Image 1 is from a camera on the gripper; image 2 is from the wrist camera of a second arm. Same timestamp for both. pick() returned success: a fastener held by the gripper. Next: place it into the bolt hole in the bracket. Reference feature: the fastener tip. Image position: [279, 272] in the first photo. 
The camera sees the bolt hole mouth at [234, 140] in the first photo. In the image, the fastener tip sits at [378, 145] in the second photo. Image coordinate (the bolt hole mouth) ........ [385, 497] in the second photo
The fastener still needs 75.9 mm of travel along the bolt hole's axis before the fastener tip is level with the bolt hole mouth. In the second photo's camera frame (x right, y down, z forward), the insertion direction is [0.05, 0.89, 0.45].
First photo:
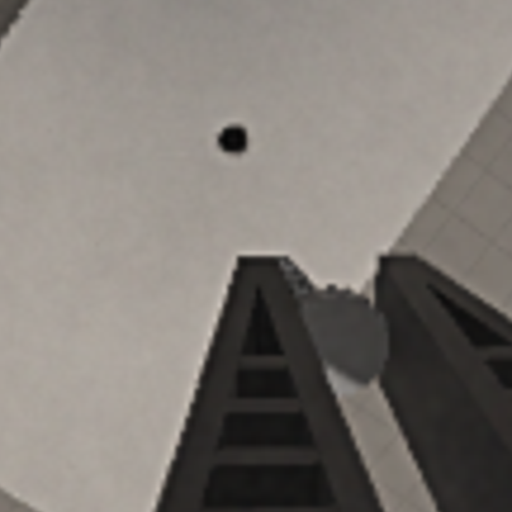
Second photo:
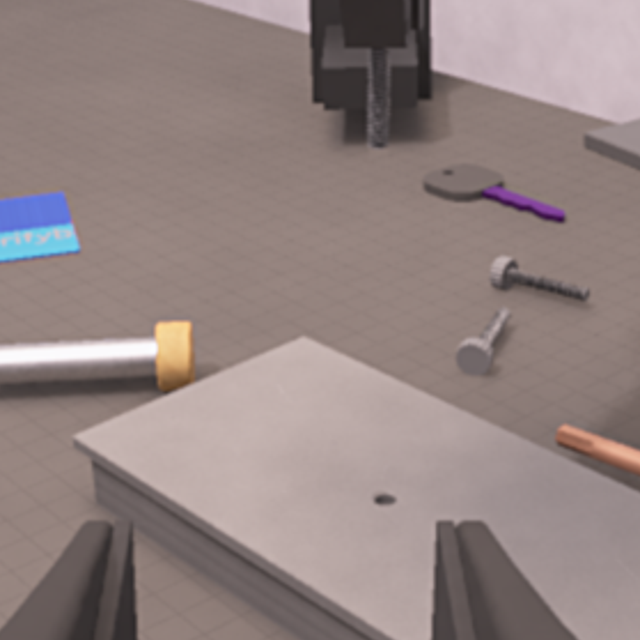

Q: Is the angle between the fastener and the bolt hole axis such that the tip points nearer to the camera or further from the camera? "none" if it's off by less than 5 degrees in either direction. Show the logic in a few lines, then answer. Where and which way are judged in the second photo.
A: Tip at [378, 145]
10 mm back along its center line: [378, 95]
If it were straight, that would be at [377, 94]
The difference has a component of 0.7 px nearer to the camera
At about 1.65 px/mm, that's 0.7 / 1.65 = 0.4 mm
Its back end leans asin(0.4 / 10) = 2° that way, so its tip points further from the camera
=> none
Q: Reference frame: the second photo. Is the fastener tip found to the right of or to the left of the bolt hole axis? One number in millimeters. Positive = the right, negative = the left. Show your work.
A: Tip at [378, 145], bolt hole at [385, 497]
Gap along the axis ≈ 75.9 mm
Pushed straight in, it lands at [386, 488]
Its miss has a component of 1.5 px to the right
Scale that way ≈ 4.76 px/mm
Offset = 1.5 / 4.76 = 0.3 mm
=> 0.3
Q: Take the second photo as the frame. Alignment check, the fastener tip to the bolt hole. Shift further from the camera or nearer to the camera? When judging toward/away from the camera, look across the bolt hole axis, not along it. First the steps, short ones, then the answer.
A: The second photo: tip at [378, 145], bolt hole at [385, 497]
The first photo: tip at [279, 272], bolt hole at [234, 140]
Let g be the gap along the axis, d the offset away from the second photo's camera, and s the offset to the right in the second photo
s ≈ 0.3 mm
In the second photo it looks 66.1 mm out along the axis: 0.85 g + 0.53 d = 66.1
In the first photo it looks -3.2 mm across the axis (right is positive): -0.94 d + 0.33 s = -3.2
Solving: g = 75.6 mm, d = 3.5 mm
=> Nearer
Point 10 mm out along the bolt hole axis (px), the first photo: [241, 152]
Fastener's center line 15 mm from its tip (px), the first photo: [306, 307]
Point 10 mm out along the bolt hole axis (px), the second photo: [384, 456]
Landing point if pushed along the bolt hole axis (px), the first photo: [211, 143]
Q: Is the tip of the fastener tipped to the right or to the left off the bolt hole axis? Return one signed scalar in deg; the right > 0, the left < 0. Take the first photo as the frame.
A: -2
